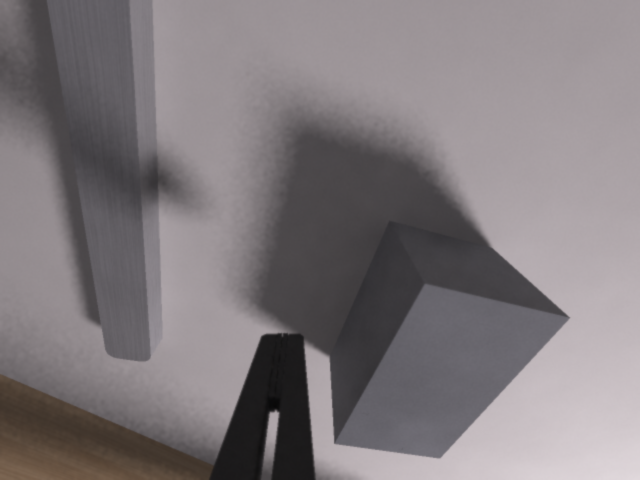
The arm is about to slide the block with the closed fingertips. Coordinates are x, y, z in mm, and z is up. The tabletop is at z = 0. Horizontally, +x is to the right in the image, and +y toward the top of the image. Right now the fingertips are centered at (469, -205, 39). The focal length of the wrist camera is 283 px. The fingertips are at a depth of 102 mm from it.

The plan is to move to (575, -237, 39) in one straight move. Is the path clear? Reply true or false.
false

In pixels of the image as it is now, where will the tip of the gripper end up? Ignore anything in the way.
(541, 391)

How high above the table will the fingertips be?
39 mm

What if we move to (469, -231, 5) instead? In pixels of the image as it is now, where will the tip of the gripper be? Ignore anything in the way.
(293, 322)

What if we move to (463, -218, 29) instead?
(273, 342)

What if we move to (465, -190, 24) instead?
(273, 279)
